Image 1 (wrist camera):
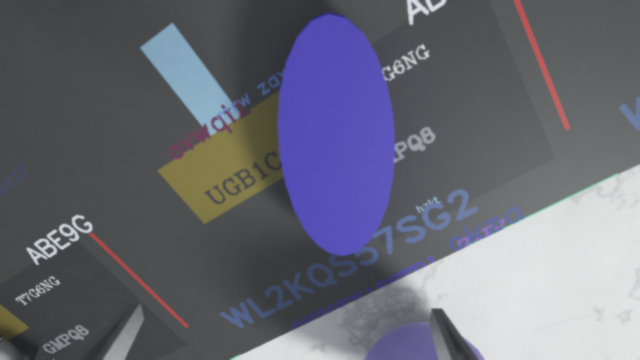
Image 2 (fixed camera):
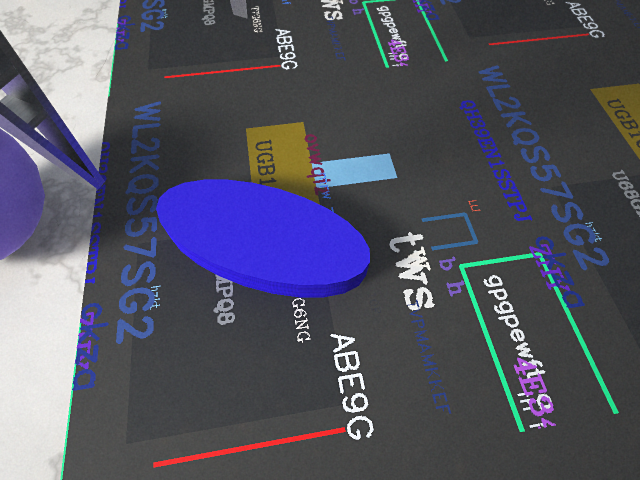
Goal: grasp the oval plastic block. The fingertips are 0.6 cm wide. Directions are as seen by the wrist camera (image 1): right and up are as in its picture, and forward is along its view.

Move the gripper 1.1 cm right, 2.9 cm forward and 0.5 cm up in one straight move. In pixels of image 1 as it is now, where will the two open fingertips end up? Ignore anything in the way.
(206, 272) and (438, 276)

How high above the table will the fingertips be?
3.4 cm

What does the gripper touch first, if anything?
Nothing
